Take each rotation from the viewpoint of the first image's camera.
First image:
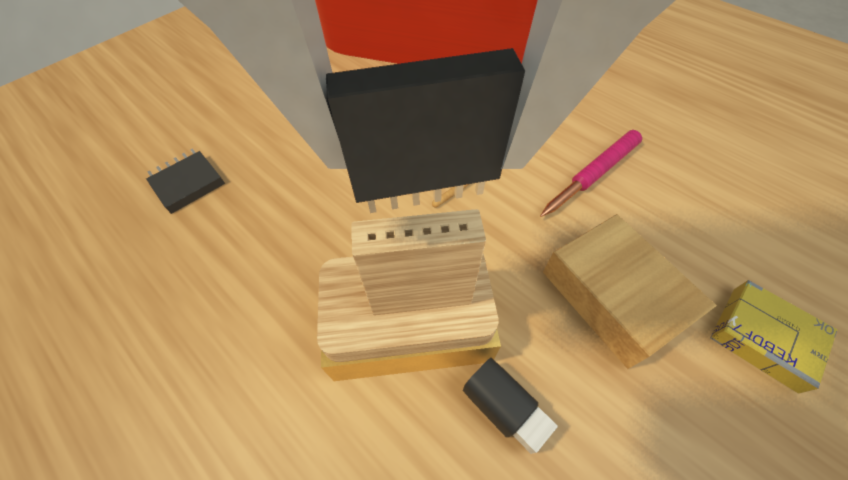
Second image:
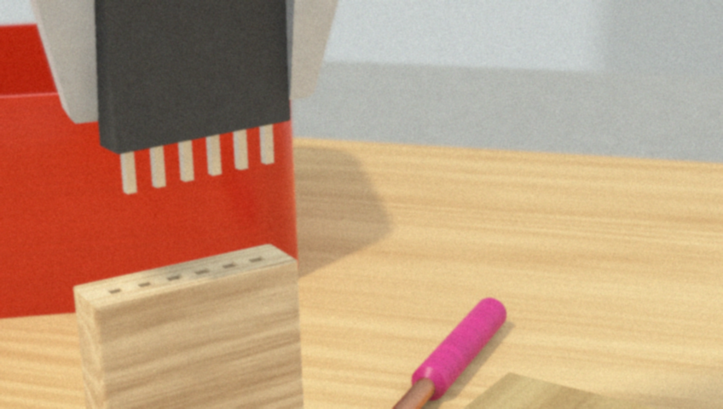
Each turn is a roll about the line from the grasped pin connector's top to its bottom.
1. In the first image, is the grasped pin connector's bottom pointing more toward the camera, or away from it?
Away
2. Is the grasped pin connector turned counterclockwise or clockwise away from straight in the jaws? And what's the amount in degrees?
Counterclockwise, 11 degrees
